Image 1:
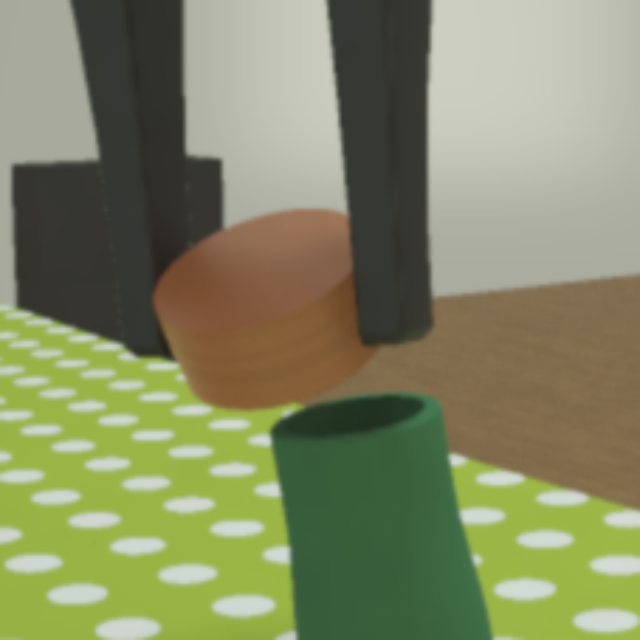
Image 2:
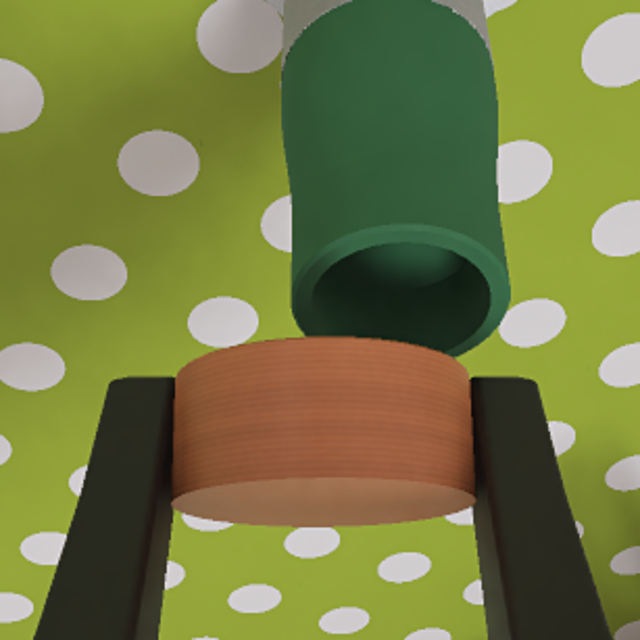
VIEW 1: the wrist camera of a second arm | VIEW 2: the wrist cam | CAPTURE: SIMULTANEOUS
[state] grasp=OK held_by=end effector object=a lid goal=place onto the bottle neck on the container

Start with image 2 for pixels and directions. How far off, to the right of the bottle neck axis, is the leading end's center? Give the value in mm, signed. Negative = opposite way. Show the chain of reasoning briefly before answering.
Leading end at (322, 380), bottle neck at (400, 305)
Gap along the axis ≈ 9.9 mm
Pushed straight on, it lands at (322, 305)
Its miss has a component of 78.0 px left
Scale that way ≈ 9.53 px/mm
Offset = 78.0 / 9.53 = 8.2 mm
Final answer: -8.2
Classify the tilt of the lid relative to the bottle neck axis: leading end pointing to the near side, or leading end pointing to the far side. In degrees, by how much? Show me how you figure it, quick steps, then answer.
If it were straight, the lid would be seen about 53° from end-on
It's seen about 74° from end-on
Its tail end leans 74 - 53 = 21° to the far side, so its leading end points to the near side
Final answer: near side, 21°
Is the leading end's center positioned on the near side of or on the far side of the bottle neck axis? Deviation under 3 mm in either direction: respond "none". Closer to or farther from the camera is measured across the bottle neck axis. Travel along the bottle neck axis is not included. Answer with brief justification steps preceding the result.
Image 2: leading end at (322, 380), bottle neck at (400, 305)
Image 1: leading end at (288, 345), bottle neck at (354, 415)
Let g be the gap along the axis, d the offset away from image 2's camera, and s the offset to the right in image 2
s ≈ -8.2 mm
In image 2 it looks 6.9 mm out along the axis: 0.76 g + 0.65 d + 0.03 s = 6.9
In image 1 it looks 10.5 mm out along the axis: 0.97 g - 0.22 d - 0.1 s = 10.5
Solving: g = 9.9 mm, d = -0.5 mm
Final answer: none
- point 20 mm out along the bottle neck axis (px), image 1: (330, 266)
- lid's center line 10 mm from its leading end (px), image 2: (323, 480)
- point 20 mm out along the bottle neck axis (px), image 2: (410, 466)
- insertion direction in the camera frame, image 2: [0.00, -0.76, 0.65]
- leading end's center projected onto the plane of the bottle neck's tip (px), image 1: (300, 416)
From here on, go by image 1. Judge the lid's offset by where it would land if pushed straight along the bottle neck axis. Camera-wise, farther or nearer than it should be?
Farther
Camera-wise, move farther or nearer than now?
Nearer
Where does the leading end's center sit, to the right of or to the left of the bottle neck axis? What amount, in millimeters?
left, 7.2 mm
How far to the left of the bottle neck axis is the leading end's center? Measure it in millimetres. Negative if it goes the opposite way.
+7.2
